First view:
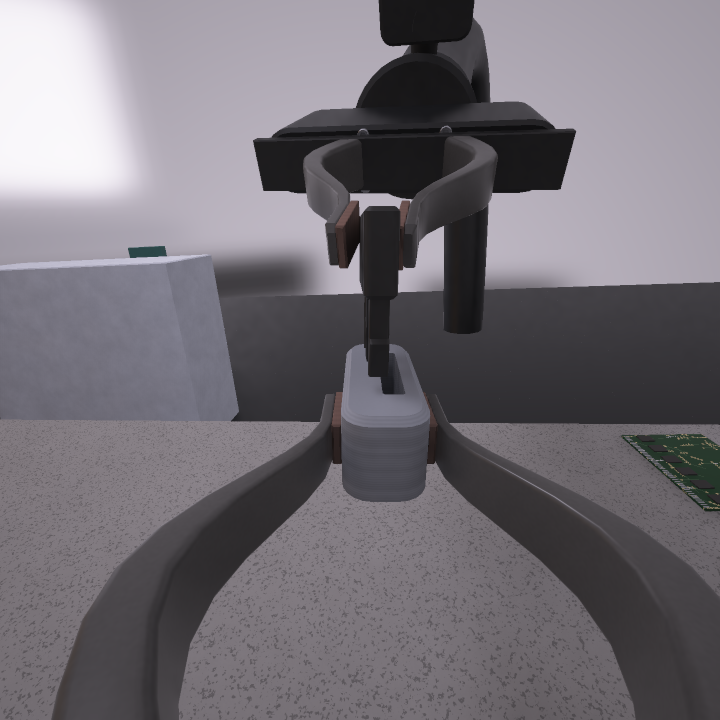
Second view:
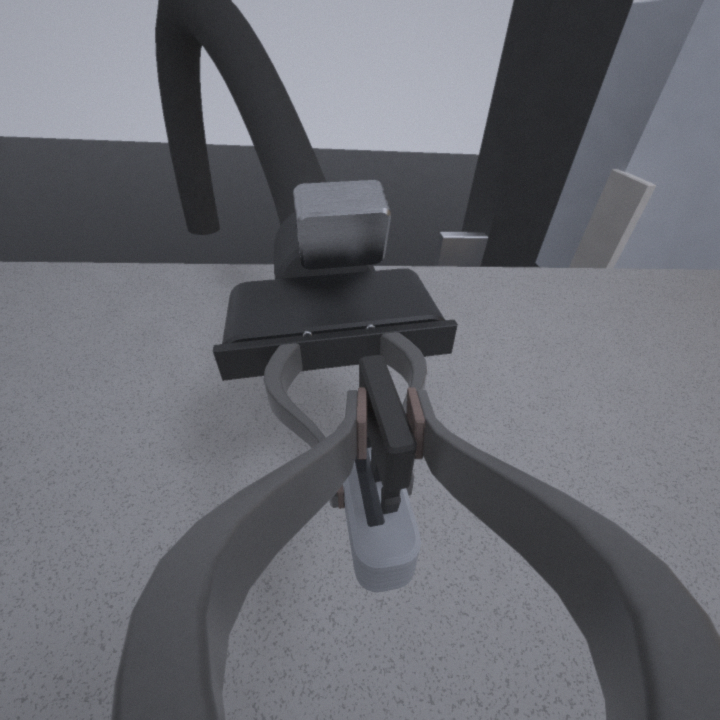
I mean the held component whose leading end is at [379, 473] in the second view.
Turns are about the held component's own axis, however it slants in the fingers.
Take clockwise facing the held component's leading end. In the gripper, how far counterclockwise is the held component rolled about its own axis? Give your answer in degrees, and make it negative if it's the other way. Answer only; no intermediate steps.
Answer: -13
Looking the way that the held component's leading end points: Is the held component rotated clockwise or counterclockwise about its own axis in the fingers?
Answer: counterclockwise
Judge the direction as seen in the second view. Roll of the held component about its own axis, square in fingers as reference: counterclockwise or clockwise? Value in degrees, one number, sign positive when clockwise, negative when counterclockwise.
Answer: -13
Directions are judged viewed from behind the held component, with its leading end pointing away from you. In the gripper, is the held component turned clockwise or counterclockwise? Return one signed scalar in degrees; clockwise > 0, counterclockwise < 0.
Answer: -13
